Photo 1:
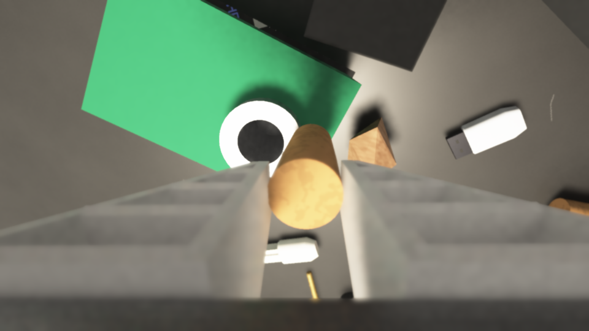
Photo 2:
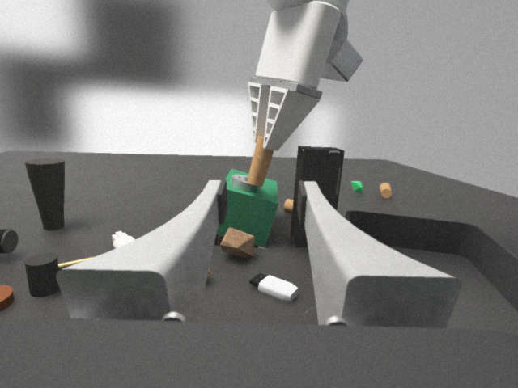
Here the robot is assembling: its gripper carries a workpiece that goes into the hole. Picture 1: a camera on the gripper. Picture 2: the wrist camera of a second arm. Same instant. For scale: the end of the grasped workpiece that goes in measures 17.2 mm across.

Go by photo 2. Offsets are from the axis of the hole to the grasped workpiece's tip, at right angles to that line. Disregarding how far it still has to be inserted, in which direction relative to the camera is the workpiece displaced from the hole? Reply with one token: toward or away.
toward

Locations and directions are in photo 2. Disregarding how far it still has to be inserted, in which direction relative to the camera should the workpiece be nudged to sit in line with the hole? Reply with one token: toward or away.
away

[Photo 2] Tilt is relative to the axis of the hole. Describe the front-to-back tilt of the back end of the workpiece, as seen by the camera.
Leaning away from the camera

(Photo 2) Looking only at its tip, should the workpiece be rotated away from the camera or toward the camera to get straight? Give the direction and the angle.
Away from the camera, 2°

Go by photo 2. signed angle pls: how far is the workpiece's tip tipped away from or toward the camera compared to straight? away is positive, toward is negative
-2°

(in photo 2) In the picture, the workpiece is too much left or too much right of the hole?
Too much right

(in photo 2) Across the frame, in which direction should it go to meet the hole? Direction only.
left
